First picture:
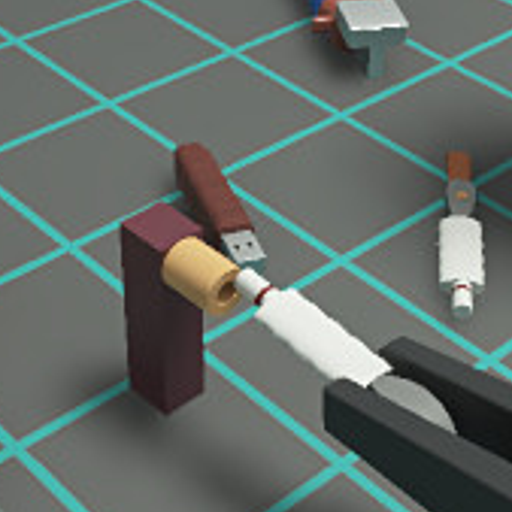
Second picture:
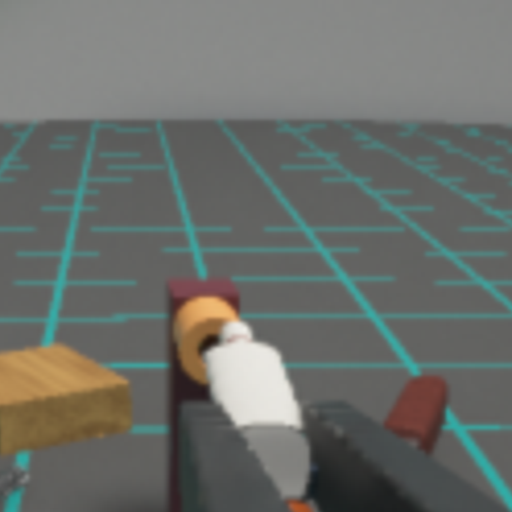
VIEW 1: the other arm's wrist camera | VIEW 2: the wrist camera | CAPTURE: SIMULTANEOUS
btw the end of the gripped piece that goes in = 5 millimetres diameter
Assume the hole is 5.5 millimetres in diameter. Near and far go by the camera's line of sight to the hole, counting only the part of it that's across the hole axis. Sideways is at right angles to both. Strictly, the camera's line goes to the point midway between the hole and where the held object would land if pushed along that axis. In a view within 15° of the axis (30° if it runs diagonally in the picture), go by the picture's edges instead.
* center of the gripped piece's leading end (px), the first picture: [242, 278]
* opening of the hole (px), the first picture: [227, 292]
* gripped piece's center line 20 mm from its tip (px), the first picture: [311, 334]
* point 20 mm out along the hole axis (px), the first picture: [296, 340]
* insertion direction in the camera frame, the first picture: [-0.71, -0.48, 0.52]
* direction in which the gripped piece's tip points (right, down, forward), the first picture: [-0.70, -0.56, 0.45]
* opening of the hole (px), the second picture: [214, 351]
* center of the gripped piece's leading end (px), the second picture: [234, 335]
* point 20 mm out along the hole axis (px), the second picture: [229, 389]
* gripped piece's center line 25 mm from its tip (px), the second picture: [253, 400]
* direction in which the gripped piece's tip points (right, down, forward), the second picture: [0.00, -0.44, 0.90]
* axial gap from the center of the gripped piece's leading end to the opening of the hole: 1 mm
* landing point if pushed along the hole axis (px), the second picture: [233, 333]
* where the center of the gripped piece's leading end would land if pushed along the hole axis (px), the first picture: [238, 275]
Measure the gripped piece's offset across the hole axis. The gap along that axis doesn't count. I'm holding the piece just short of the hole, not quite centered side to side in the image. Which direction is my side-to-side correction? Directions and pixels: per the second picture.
Leftward.
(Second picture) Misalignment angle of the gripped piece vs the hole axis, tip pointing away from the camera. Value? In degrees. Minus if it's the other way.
-5.4
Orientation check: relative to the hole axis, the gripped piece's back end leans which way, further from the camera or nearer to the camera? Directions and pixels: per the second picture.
further
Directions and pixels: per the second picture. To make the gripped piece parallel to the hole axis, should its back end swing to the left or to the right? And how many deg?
right, 2.9°
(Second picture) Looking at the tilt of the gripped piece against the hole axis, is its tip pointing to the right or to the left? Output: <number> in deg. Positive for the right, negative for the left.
2.9
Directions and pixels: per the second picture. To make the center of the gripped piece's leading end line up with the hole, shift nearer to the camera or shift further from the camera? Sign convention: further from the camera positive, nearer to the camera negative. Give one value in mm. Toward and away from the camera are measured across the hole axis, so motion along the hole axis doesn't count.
2
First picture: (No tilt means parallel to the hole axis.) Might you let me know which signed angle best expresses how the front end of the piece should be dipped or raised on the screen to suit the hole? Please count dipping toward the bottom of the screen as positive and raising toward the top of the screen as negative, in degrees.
+4.3°
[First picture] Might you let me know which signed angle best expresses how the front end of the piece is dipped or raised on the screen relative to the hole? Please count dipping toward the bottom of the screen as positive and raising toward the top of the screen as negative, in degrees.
-4.3°
